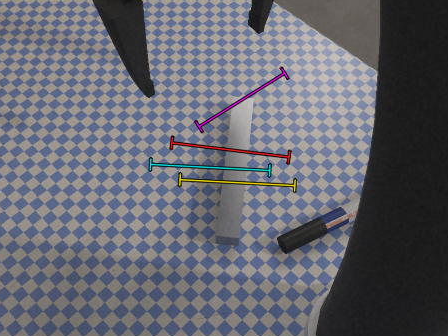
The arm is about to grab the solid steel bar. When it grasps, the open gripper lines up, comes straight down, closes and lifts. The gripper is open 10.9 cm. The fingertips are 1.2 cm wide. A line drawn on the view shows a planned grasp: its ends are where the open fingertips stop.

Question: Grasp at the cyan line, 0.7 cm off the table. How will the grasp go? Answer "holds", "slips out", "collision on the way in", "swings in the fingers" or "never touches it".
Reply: holds
